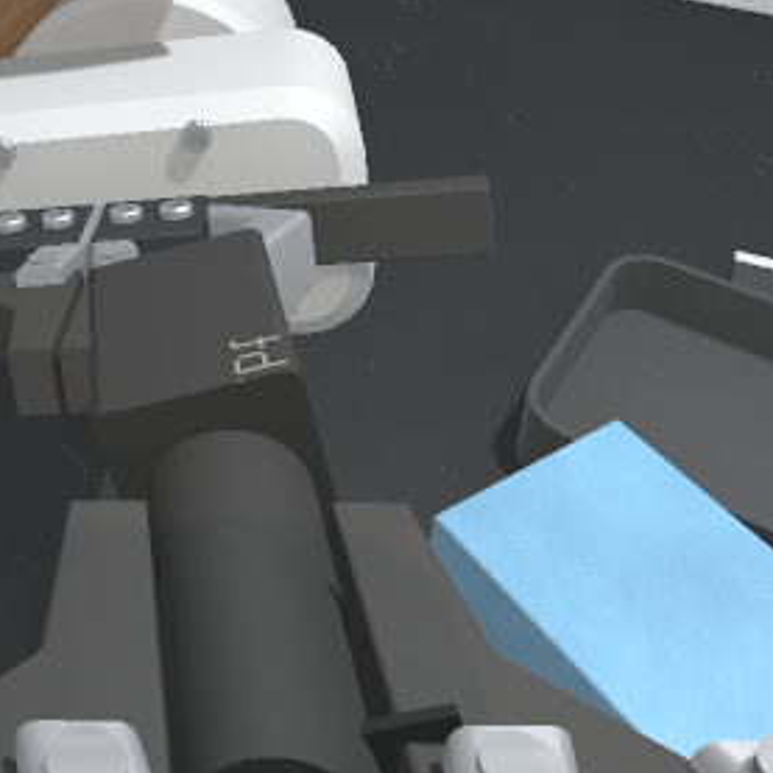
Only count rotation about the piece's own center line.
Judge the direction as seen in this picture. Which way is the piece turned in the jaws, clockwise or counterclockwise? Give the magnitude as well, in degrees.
Counterclockwise, 18°
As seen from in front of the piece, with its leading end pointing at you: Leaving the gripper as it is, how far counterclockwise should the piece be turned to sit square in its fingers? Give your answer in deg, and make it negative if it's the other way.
18
